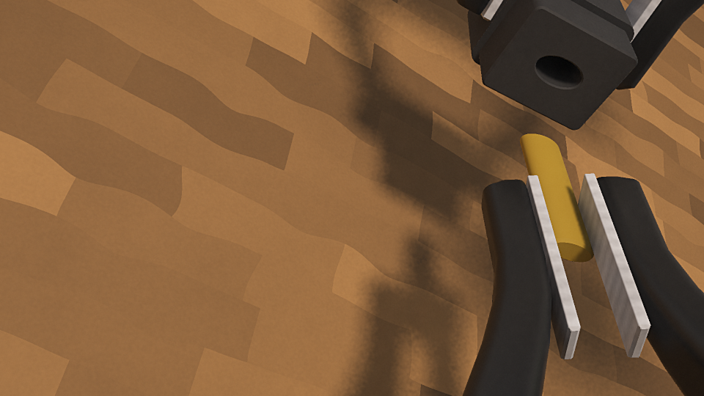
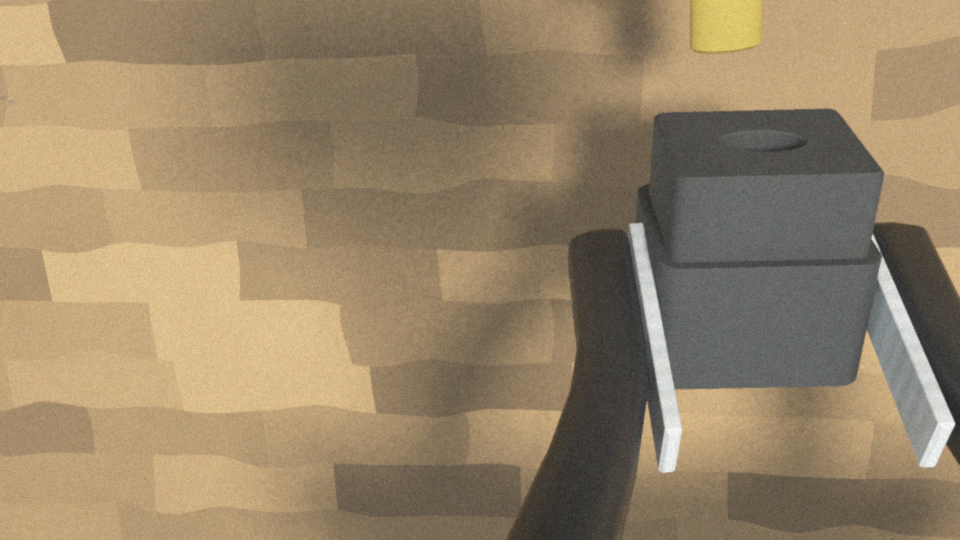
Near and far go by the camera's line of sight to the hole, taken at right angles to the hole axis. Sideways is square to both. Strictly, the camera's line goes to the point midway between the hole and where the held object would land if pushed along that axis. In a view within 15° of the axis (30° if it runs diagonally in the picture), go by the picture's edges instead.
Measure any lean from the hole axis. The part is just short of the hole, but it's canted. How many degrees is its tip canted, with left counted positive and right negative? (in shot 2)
-4°

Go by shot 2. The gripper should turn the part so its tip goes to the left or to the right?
So the tip goes to the left.

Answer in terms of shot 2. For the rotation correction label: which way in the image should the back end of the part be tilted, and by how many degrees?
Right, 4°

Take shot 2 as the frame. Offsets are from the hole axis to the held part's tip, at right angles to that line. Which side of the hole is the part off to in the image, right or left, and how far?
Left, 5.7 mm

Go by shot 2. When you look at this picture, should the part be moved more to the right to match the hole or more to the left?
right

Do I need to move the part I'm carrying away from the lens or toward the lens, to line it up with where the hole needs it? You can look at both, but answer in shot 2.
I need to move it toward the lens.

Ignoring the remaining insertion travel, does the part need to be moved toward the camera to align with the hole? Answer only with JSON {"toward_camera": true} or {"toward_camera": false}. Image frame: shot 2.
{"toward_camera": true}

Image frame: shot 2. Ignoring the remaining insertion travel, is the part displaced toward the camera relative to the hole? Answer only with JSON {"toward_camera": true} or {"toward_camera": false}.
{"toward_camera": false}

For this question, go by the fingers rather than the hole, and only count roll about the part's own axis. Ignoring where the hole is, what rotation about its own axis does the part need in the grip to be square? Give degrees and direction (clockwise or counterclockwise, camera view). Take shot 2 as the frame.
30° counterclockwise

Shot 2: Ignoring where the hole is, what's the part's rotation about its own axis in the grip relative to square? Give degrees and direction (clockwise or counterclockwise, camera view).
30° clockwise

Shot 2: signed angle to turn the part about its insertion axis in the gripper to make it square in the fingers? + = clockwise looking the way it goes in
-30°
